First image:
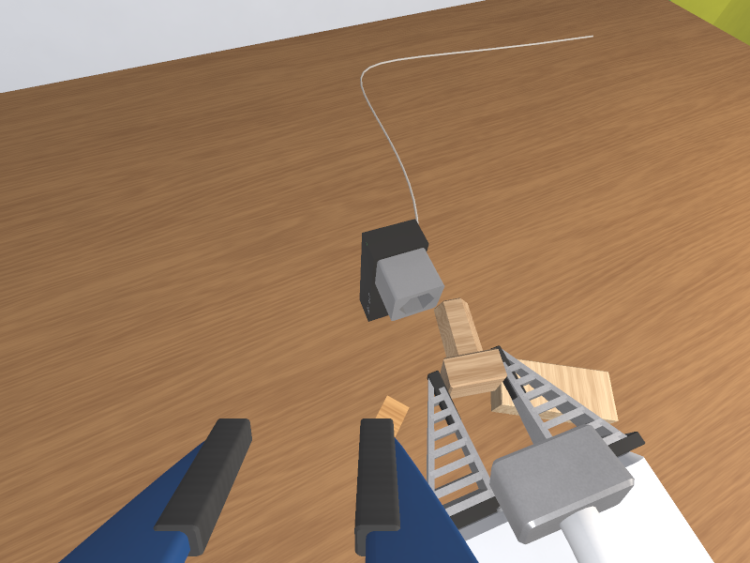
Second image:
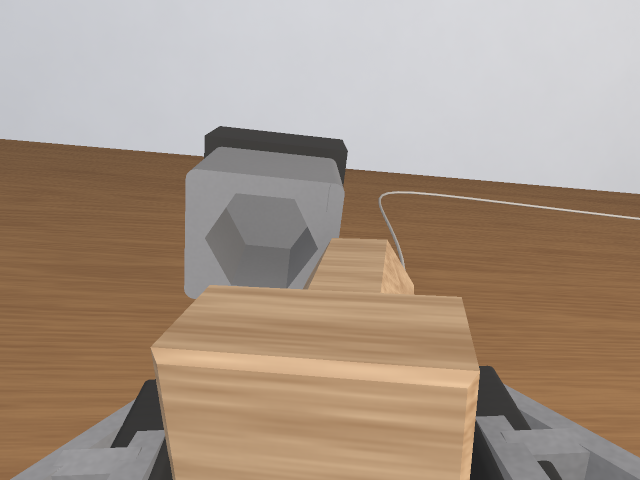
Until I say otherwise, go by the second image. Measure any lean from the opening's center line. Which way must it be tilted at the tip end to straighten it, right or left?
left

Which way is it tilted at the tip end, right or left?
right

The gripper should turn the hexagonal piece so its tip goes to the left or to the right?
So the tip goes to the left.

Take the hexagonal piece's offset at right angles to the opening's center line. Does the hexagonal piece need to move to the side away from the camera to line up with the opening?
No

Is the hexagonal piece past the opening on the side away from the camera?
Yes

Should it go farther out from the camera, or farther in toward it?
Farther in toward the camera, 5.6 mm.

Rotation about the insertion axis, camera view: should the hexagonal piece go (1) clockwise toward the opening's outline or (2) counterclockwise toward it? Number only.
1

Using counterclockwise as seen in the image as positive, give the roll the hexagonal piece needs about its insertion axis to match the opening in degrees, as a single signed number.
-8

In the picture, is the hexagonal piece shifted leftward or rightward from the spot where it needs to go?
It's shifted rightward.

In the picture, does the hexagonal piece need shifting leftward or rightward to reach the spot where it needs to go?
It needs shifting leftward.
